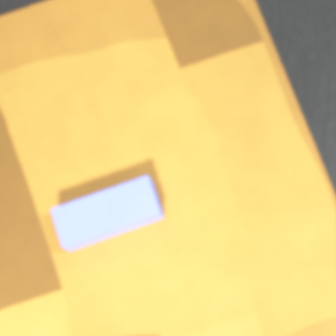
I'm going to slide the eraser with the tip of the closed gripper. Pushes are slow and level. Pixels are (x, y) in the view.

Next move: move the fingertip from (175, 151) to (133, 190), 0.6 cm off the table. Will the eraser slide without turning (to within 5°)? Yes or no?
Yes
